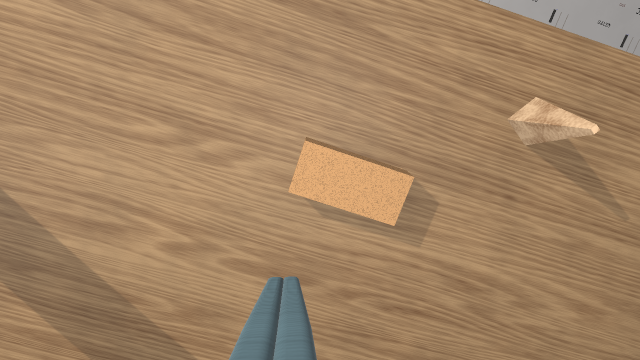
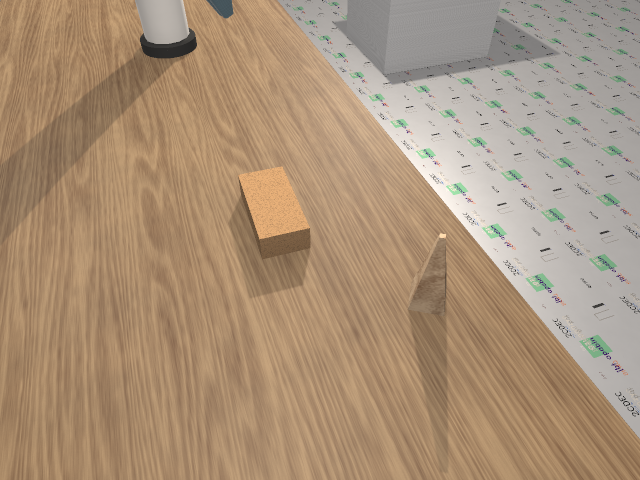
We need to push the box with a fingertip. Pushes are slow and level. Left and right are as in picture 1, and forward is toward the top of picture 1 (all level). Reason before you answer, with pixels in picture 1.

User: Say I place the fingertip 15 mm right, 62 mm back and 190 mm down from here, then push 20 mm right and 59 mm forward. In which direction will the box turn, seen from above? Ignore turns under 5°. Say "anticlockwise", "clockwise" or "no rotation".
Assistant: Center of mass: [349, 180]
Path: [317, 240] to [338, 182]
Looking along the push, its line passes 8 mm left of the center of mass.
Pushing on the left turns it clockwise.
Answer: clockwise
